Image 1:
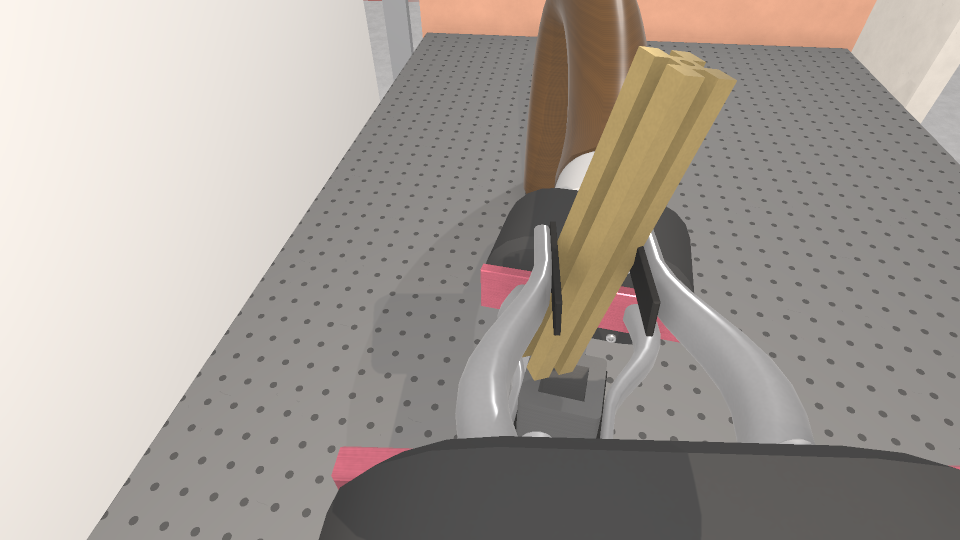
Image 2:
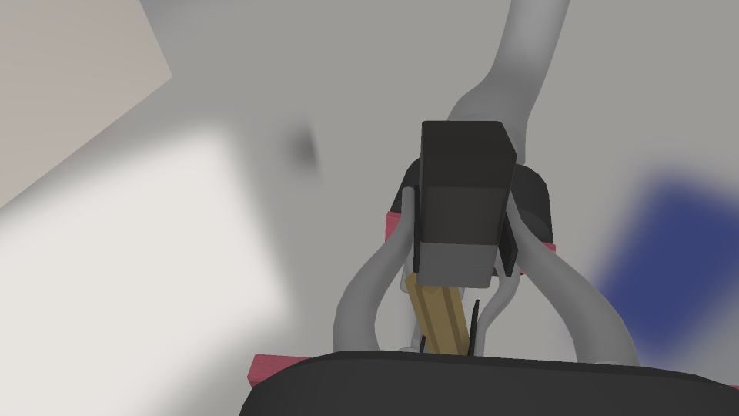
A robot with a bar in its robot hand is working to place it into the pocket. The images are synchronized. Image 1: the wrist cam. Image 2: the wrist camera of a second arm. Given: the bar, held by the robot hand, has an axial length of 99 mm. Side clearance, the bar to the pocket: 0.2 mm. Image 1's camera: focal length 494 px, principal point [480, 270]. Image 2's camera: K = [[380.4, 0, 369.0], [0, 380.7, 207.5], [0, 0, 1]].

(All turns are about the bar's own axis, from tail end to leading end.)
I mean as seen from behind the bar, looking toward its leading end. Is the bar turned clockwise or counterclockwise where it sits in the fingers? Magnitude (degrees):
Counterclockwise, 28°

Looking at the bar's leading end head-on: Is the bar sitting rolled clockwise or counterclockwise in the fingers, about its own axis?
Clockwise

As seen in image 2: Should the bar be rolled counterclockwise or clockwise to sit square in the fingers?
Counterclockwise

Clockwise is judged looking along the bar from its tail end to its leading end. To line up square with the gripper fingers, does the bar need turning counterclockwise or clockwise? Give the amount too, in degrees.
Clockwise, 28°
